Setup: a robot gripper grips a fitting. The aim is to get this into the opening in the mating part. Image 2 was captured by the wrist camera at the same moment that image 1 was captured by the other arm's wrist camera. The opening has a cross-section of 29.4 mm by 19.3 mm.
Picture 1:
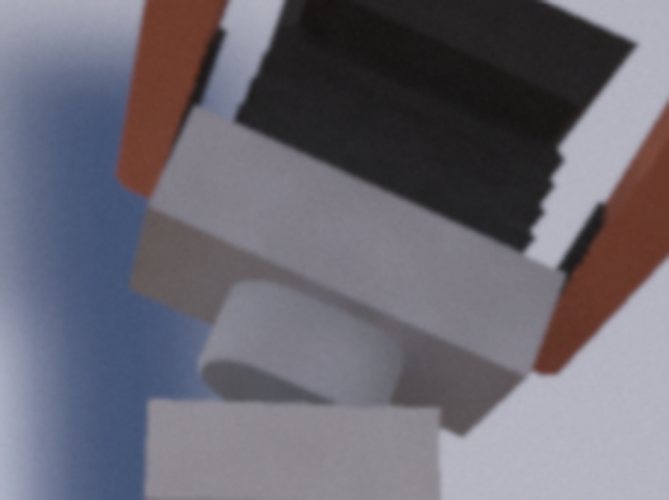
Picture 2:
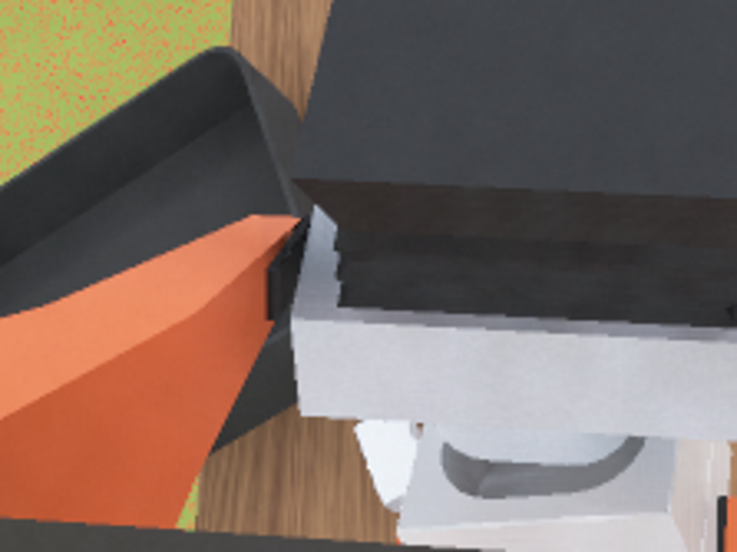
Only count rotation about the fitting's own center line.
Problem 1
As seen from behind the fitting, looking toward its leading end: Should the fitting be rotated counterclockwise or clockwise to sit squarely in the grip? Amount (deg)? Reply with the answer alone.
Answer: 0.0 deg
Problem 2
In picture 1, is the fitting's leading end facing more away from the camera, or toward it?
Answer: toward
